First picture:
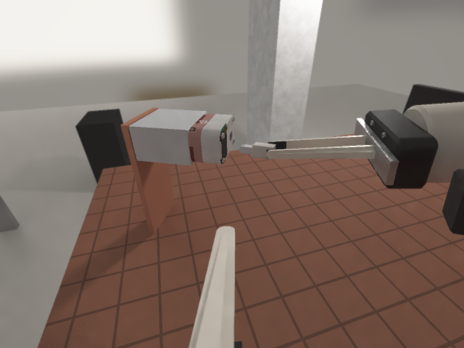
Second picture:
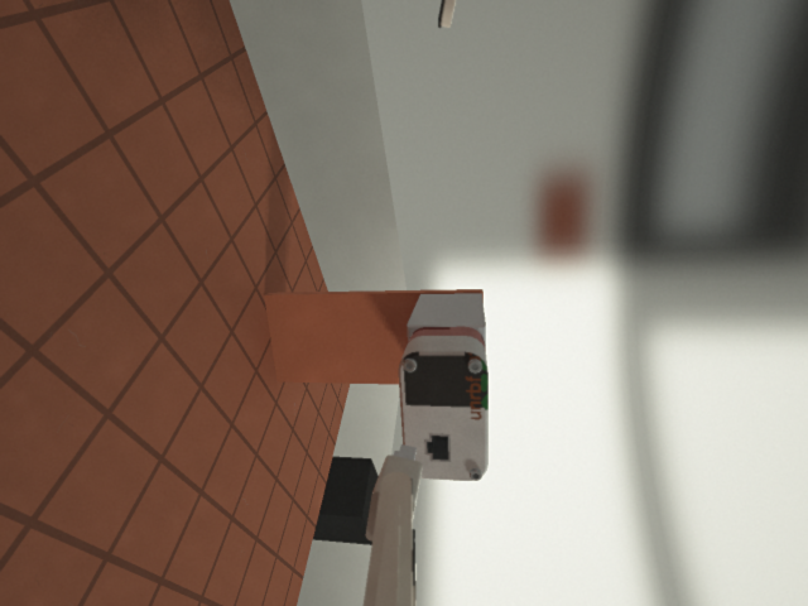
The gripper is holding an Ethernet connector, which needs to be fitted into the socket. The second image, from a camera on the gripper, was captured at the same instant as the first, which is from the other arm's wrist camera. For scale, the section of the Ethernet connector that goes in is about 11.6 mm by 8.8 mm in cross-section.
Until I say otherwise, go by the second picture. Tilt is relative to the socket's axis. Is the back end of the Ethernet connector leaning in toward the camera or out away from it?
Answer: toward
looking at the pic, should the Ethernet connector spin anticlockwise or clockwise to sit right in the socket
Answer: anticlockwise
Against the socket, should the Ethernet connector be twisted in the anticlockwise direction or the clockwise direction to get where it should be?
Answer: anticlockwise
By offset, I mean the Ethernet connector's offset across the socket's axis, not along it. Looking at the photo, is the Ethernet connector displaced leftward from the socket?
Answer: Yes
